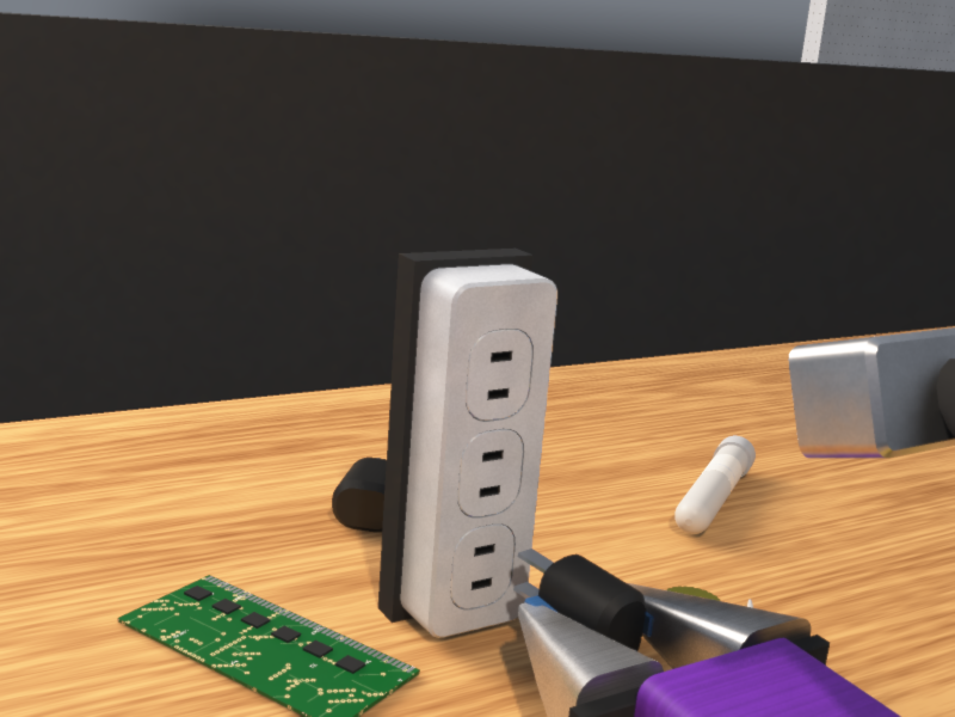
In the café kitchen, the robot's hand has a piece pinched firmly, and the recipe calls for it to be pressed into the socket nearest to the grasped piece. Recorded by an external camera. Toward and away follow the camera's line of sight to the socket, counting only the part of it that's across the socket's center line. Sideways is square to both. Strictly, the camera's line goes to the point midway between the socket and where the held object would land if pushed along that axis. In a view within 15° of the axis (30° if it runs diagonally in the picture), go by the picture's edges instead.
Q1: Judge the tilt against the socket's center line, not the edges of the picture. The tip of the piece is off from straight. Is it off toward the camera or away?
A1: toward

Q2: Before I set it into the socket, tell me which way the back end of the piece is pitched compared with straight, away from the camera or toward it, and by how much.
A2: Away from the camera by 8°

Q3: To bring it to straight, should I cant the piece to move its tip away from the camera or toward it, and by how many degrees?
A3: Tip away from the camera, 8°

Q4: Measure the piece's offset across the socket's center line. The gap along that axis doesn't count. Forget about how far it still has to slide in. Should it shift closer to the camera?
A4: Yes

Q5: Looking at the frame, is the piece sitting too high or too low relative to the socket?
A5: Too high

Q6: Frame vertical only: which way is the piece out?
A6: Toward the top
